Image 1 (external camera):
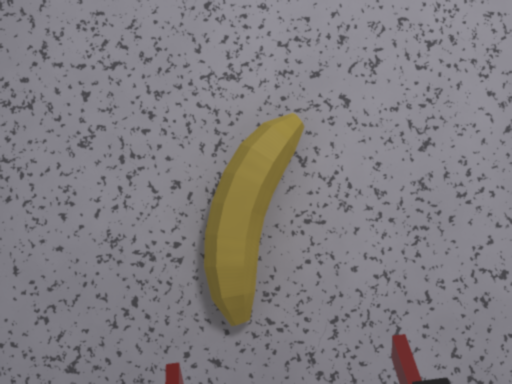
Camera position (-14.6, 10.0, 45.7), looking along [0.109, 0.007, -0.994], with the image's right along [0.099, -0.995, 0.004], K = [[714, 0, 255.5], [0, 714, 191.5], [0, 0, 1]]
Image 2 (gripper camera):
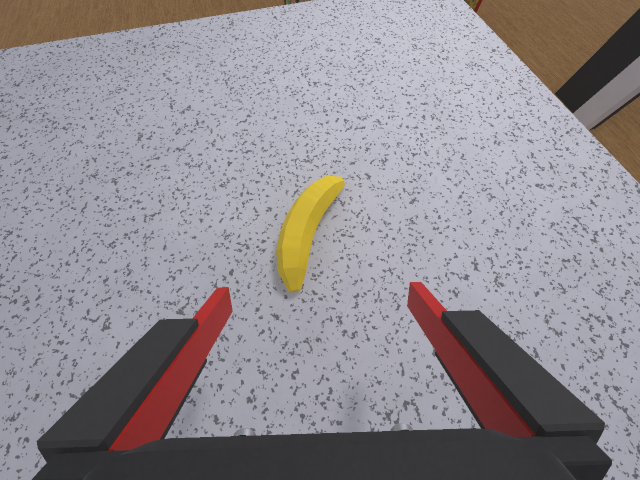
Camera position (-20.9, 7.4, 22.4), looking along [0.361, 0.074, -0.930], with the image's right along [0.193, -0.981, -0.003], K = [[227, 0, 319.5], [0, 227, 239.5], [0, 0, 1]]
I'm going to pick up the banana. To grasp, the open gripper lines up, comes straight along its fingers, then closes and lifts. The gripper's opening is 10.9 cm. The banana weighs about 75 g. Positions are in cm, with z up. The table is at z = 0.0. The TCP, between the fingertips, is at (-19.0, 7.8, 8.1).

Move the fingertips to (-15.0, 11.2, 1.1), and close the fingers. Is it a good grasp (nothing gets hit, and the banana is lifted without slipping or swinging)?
Yes
